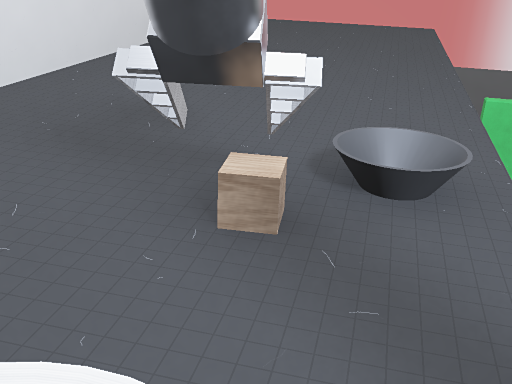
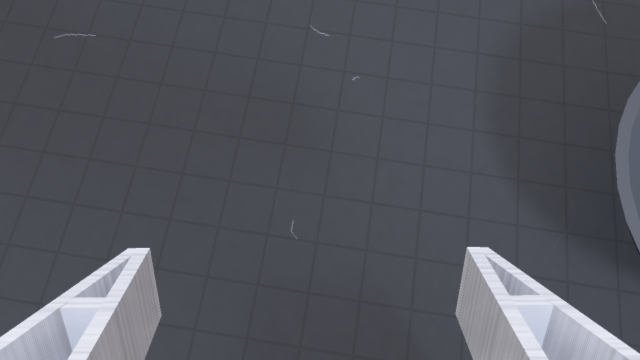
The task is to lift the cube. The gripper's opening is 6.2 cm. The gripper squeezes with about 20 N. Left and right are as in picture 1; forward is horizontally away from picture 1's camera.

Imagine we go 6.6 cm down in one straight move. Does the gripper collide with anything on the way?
Yes.
